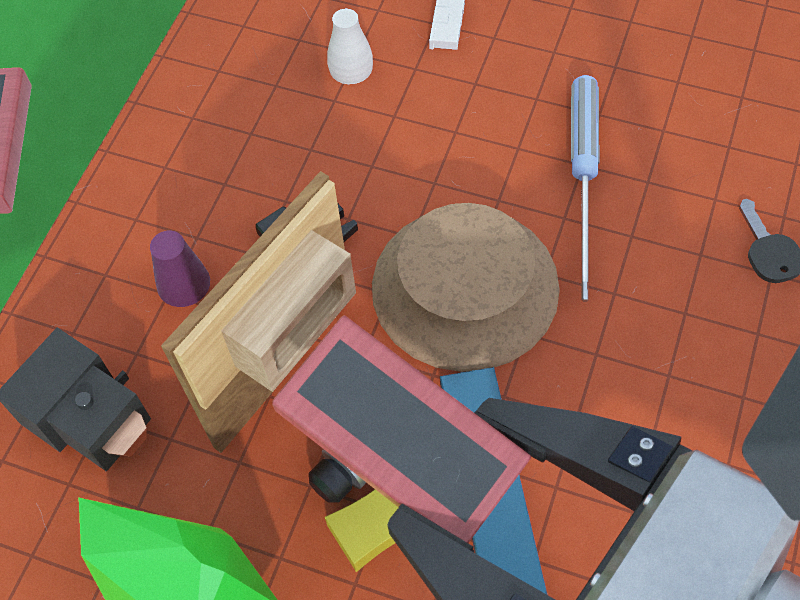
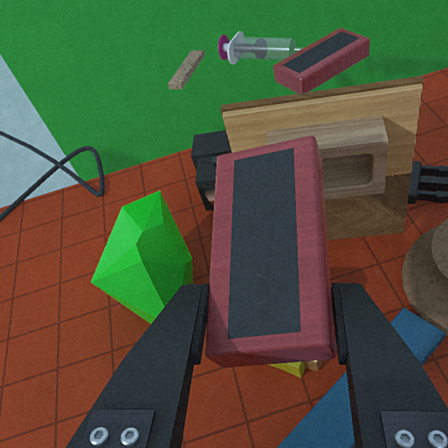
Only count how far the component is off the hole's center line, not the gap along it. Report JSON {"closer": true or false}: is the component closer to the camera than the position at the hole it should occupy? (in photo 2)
{"closer": true}
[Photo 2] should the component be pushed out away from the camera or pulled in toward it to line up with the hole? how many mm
pushed out away from the camera, 31.2 mm
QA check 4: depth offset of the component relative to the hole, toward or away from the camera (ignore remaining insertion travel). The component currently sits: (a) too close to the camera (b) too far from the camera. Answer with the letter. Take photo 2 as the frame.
a
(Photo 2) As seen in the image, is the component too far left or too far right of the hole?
Too far left
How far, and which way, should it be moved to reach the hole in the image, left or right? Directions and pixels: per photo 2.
26.4 mm right
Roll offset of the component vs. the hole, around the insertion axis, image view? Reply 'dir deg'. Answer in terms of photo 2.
ccw 7
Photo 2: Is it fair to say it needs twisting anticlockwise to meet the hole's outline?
No
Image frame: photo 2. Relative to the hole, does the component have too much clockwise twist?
No.
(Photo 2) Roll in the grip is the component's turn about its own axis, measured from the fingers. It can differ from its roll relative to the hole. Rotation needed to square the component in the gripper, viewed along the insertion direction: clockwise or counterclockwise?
Clockwise
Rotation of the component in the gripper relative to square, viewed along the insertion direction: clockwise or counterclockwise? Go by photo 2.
Counterclockwise
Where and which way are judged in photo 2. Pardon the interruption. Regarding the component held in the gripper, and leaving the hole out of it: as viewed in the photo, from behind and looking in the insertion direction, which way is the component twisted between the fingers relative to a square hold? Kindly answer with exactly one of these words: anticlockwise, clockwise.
anticlockwise
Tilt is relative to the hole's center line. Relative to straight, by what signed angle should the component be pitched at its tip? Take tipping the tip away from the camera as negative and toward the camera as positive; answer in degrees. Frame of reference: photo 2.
-11°
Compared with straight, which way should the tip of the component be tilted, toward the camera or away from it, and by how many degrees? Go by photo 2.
Away from the camera, 11°
